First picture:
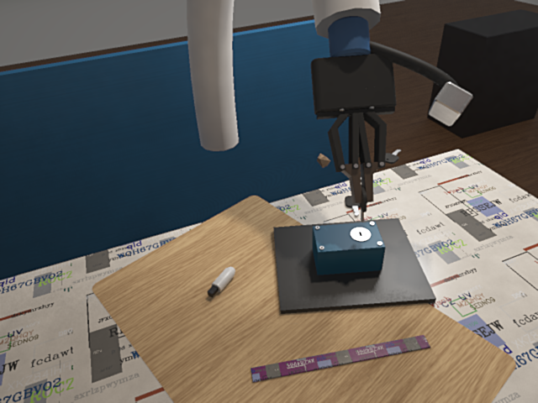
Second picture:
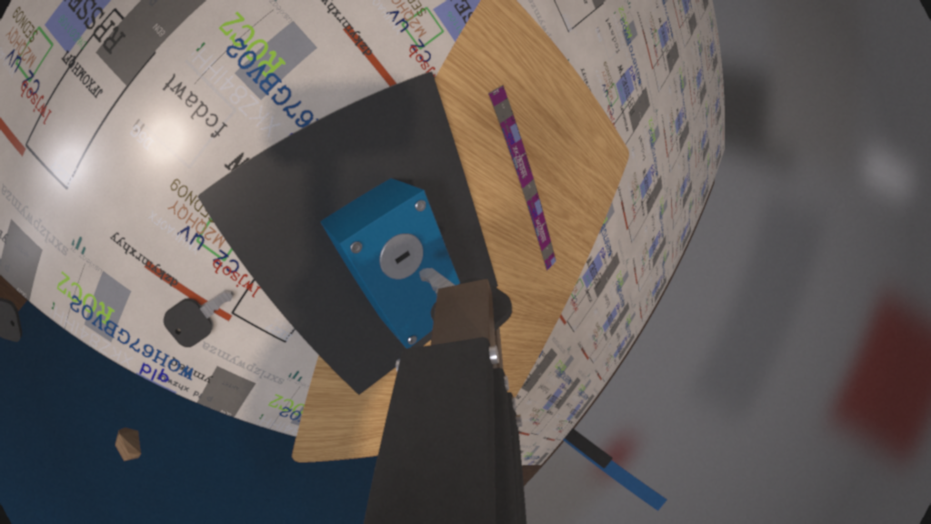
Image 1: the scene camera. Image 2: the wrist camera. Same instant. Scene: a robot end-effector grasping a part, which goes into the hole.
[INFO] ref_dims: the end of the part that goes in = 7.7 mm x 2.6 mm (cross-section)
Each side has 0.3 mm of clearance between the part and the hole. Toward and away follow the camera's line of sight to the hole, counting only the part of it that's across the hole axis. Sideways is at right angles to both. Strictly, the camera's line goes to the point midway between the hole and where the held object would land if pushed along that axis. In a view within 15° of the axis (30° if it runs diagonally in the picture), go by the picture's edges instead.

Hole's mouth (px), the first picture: (360, 234)
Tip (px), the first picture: (361, 221)
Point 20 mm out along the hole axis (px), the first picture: (361, 221)
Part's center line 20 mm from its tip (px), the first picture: (362, 208)
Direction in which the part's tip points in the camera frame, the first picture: [0.10, 0.79, 0.60]
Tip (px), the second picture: (422, 272)
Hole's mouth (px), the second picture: (402, 257)
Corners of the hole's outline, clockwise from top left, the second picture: (394, 259), (408, 250), (410, 255), (397, 264)
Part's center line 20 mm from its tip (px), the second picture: (448, 292)
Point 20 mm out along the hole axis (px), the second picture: (423, 272)
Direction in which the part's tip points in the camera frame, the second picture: [-0.62, -0.39, 0.68]
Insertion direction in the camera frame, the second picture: [-0.60, -0.36, 0.71]
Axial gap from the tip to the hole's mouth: 19.6 mm
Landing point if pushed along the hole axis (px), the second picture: (402, 257)
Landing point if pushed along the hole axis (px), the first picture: (360, 234)
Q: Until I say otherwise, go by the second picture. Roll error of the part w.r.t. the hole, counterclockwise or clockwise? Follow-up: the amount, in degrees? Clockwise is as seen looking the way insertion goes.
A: 0.0 degrees
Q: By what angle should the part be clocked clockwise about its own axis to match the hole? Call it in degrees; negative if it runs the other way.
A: 0.0
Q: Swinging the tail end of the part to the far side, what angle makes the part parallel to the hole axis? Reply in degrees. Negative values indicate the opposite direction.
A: -2.5
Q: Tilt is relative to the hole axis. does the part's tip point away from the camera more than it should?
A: no
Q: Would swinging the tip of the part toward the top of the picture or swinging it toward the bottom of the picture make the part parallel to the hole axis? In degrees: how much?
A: 0.8 degrees down
